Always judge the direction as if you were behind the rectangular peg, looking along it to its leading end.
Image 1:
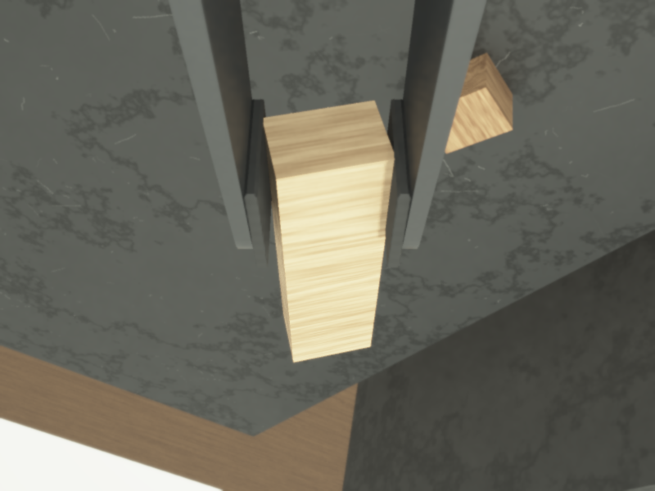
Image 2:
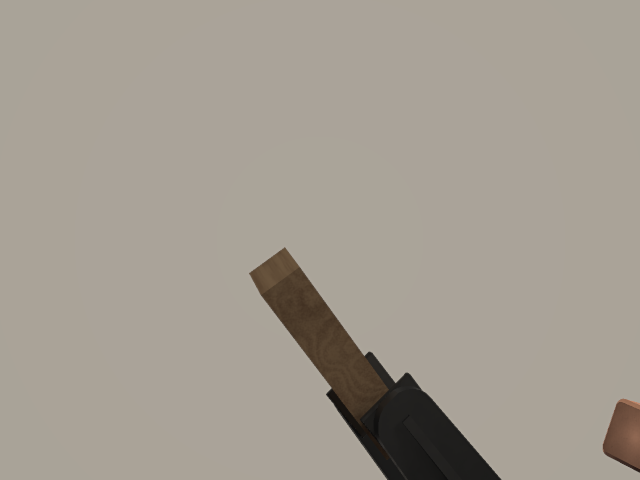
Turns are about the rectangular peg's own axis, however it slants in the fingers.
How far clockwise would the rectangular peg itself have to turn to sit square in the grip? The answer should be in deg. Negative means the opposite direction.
+12.6

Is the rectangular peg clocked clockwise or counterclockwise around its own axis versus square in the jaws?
Counterclockwise
